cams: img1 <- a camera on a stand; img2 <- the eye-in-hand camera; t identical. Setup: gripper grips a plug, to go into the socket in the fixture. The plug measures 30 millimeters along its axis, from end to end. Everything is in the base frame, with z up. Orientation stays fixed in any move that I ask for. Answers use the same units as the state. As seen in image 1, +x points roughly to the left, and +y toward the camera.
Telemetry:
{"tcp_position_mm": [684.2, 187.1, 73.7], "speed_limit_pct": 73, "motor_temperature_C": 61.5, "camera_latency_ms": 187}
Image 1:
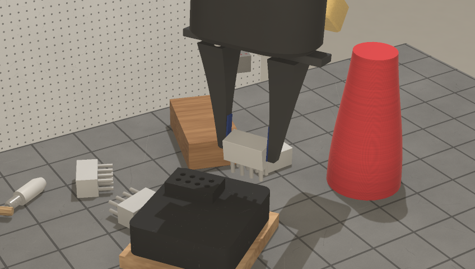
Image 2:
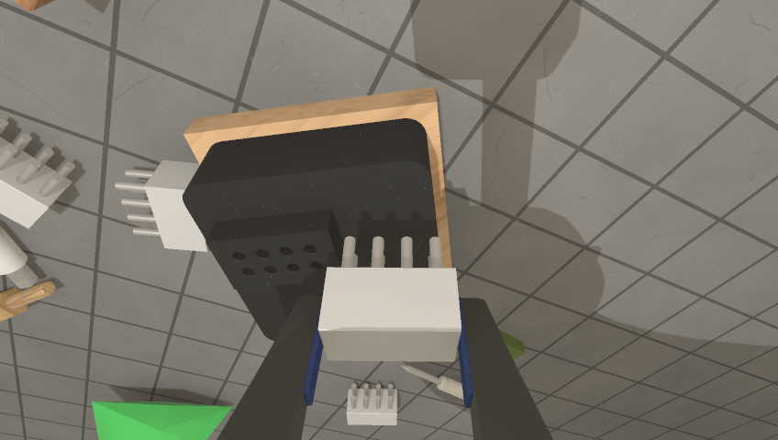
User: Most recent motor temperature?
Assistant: 61.5 C
